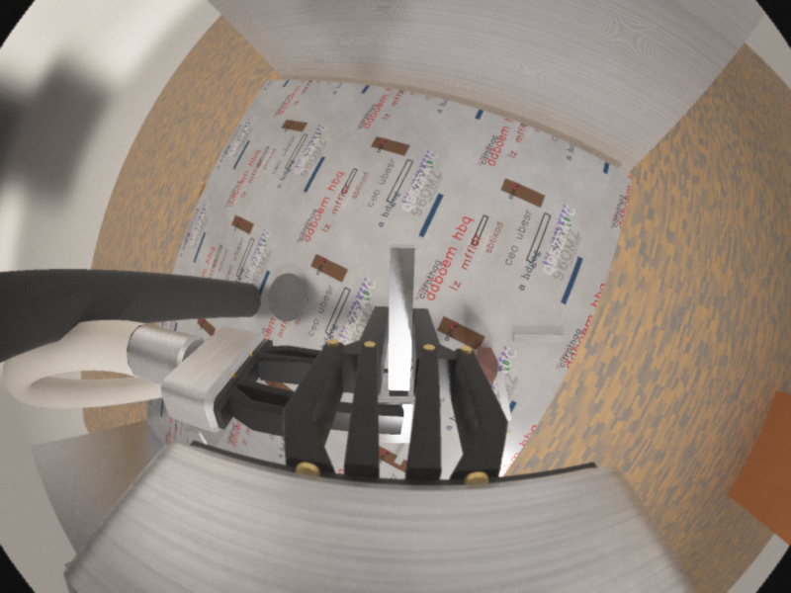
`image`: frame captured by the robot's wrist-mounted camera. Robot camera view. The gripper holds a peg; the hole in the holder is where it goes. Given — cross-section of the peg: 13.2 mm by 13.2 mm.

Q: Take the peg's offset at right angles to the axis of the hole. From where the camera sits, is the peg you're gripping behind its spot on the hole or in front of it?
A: In front
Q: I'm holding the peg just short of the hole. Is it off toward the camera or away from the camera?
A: It's off toward the camera.
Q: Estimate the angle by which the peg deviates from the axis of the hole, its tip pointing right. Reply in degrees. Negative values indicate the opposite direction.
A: 0
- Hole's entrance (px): x=398, y=390
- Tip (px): x=398, y=384
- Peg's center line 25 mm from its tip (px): x=399, y=351
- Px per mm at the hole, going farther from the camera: 0.8
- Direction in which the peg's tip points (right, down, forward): [-0.02, 0.95, 0.32]
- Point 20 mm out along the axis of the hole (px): x=399, y=367
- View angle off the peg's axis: 54°
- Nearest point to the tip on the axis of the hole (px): x=399, y=373
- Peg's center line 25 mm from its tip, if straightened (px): x=399, y=351
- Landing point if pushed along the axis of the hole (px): x=398, y=401
